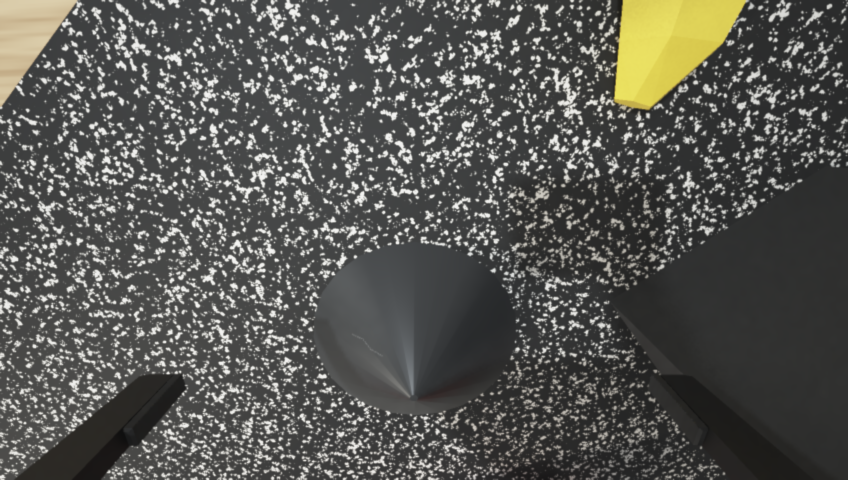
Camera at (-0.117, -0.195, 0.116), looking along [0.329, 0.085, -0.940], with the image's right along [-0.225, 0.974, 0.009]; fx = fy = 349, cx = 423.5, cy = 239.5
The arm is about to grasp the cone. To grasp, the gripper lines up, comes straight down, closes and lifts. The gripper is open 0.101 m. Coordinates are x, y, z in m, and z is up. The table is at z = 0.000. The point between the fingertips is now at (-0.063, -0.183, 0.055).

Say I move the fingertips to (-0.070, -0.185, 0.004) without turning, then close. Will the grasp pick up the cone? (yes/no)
no
